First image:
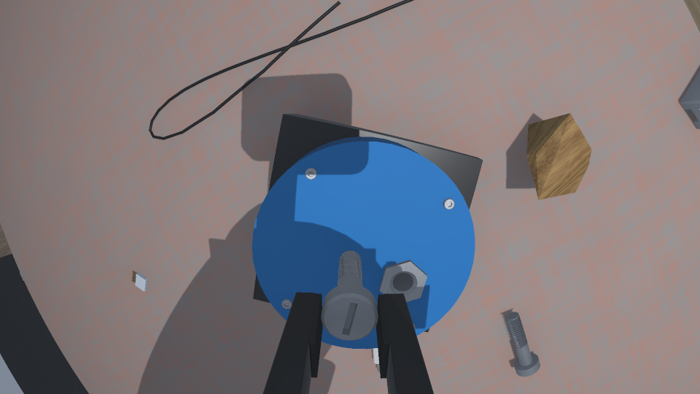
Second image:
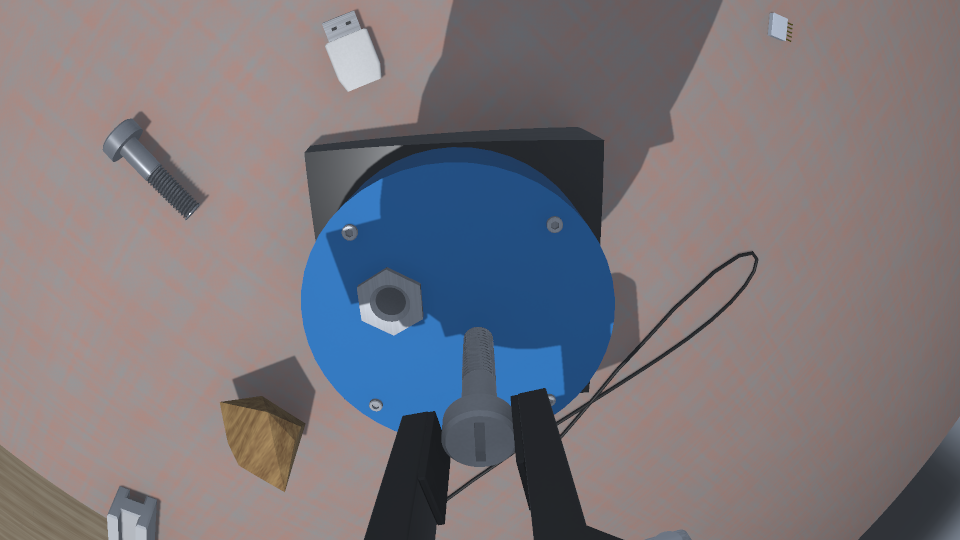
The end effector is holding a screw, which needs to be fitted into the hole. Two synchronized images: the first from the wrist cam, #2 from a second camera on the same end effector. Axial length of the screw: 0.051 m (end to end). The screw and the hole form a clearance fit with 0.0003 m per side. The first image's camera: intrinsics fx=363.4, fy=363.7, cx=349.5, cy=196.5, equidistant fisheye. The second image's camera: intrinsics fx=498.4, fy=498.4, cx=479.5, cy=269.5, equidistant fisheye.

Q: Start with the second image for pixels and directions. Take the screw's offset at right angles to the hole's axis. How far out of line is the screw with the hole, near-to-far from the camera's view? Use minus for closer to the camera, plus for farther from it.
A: +4.1 mm
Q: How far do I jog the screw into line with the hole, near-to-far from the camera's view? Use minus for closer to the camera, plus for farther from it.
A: -4.1 mm
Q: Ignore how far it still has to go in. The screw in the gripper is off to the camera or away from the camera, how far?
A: Away from the camera, 4.1 mm.
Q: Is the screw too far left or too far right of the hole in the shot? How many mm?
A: Right, 30.8 mm
